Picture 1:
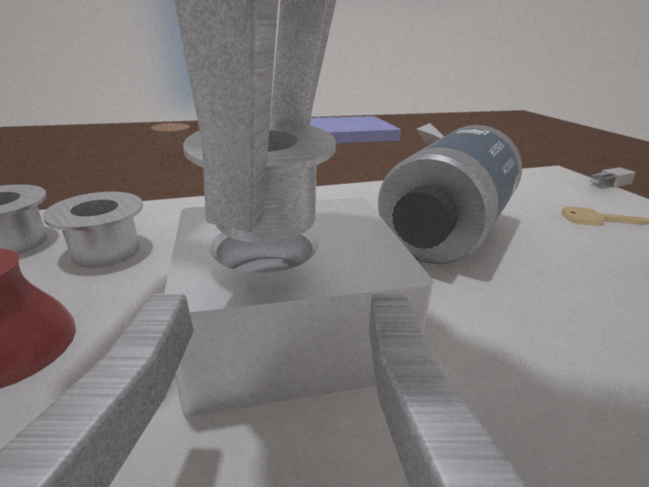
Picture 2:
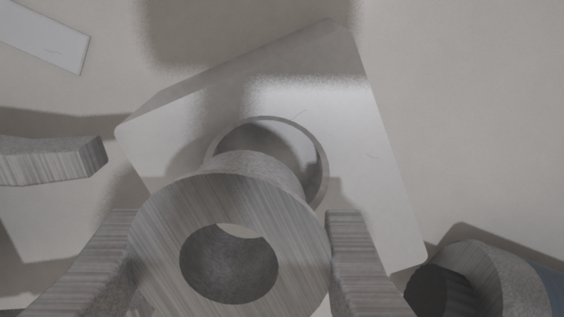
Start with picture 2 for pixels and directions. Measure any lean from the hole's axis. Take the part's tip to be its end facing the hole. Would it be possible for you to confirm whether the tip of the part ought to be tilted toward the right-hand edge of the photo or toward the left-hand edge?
It ought to be tilted toward the left-hand edge.

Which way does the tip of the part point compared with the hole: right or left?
Right

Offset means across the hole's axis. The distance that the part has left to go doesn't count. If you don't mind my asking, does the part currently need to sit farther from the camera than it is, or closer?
closer

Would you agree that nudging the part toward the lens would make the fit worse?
No

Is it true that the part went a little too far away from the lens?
Yes

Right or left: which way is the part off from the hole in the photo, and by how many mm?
Left, 5 mm

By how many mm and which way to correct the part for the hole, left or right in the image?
5 mm right

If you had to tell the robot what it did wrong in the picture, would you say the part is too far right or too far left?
I'd say it's too far left.
